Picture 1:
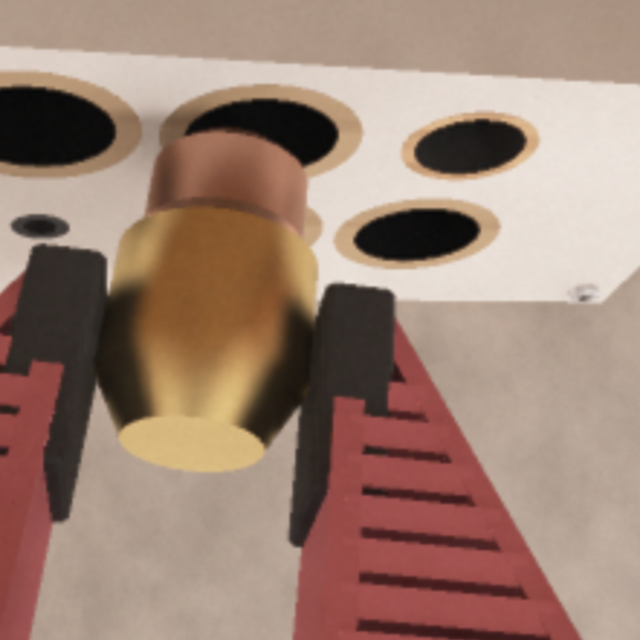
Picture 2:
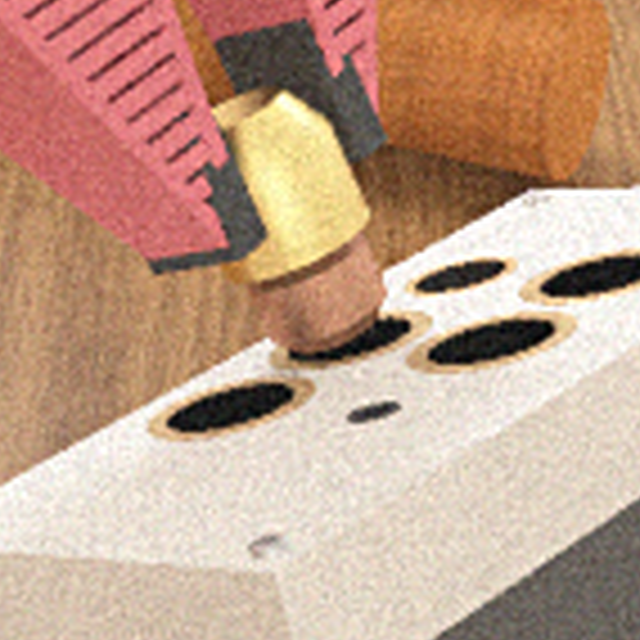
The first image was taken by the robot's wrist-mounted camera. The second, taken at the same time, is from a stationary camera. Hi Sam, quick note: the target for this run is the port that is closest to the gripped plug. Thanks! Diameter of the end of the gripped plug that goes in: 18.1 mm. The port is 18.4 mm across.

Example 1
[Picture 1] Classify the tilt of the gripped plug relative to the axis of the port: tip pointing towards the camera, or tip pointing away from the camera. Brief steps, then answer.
If it were straight, the gripped plug would be seen about 61° from end-on
It's seen about 55° from end-on
Its tail end leans 61 - 55 = 6° towards the camera, so its tip points away from the camera
=> Away
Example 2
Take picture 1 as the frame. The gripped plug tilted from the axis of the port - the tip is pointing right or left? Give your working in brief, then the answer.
Tip at [233, 160]
30 mm back along its center line: [199, 397]
If it were straight, that would be at [238, 410]
The difference has a component of 38.6 px left
At about 9.72 px/mm, that's 38.6 / 9.72 = 4.0 mm
Its tail end leans asin(4.0 / 30) = 8° that way, so its tip points right
=> Right
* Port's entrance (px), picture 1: [262, 138]
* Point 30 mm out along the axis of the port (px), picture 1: [270, 383]
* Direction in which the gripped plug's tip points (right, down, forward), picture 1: [0.04, -0.81, 0.59]
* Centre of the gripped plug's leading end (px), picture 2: [336, 331]
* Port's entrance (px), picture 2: [350, 339]
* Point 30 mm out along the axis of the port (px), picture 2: [300, 139]
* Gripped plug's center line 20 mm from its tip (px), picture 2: [279, 206]
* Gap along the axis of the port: 2.5 mm
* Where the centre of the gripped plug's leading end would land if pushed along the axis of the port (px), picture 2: [341, 348]
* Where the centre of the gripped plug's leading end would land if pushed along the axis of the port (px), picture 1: [233, 141]
